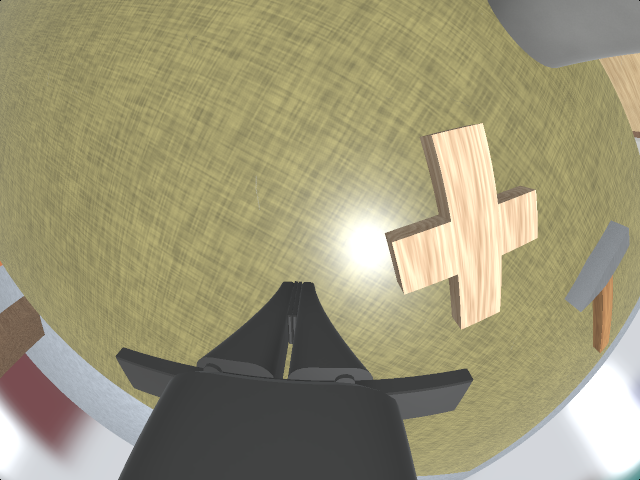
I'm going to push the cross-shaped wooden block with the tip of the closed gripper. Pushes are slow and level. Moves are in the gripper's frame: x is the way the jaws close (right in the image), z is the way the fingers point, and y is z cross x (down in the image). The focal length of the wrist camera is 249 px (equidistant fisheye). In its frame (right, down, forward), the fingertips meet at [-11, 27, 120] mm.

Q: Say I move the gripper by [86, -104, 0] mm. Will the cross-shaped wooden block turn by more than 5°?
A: Yes.
